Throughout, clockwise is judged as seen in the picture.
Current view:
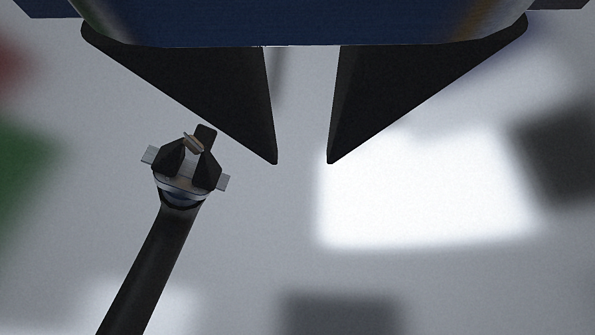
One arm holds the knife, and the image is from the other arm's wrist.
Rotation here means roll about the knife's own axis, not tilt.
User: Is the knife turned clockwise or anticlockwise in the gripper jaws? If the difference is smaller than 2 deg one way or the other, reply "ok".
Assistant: clockwise
